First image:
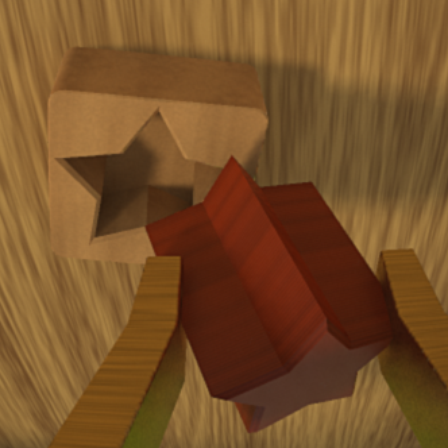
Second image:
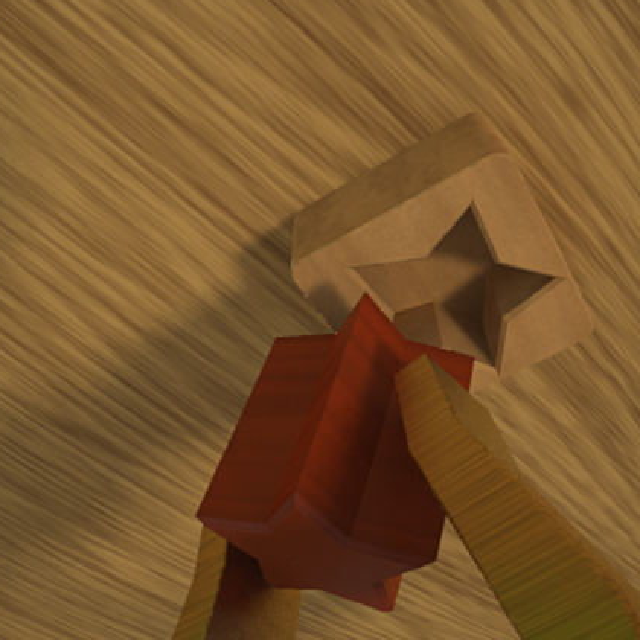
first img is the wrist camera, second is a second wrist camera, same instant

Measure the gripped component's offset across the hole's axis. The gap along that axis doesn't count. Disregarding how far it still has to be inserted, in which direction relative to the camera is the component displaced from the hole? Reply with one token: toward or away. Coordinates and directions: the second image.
away

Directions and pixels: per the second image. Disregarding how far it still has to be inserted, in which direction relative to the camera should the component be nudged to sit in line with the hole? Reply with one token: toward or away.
toward

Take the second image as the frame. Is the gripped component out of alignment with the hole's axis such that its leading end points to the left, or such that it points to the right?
Right

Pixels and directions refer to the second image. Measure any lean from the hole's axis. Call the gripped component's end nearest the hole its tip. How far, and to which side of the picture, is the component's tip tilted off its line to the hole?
17° to the right

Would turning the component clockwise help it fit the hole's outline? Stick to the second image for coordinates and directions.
Yes.

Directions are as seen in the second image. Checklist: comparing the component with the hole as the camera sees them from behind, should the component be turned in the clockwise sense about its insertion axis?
Yes

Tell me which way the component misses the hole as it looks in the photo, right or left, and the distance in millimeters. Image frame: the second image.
Left, 17 millimeters

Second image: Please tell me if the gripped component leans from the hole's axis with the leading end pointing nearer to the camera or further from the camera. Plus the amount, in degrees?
4° nearer

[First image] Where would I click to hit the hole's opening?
(150, 191)

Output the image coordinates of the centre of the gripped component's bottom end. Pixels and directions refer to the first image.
(229, 219)

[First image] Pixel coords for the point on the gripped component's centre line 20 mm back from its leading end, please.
(263, 286)

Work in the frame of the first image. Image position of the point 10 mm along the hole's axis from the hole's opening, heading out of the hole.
(149, 221)

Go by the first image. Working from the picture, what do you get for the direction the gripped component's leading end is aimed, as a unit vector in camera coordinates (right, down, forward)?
[-0.34, -0.58, 0.74]

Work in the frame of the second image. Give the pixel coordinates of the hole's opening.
(453, 304)

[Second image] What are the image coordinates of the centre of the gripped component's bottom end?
(376, 365)

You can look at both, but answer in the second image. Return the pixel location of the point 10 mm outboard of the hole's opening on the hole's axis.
(460, 335)

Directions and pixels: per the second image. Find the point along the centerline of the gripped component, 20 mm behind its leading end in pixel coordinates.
(351, 446)

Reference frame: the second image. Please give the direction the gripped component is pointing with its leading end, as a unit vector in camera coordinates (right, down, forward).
[0.32, -0.64, 0.70]

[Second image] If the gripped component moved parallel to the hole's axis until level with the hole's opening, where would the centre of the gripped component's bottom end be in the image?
(374, 341)

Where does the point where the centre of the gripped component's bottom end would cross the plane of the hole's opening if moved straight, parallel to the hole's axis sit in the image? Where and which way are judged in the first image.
(226, 198)
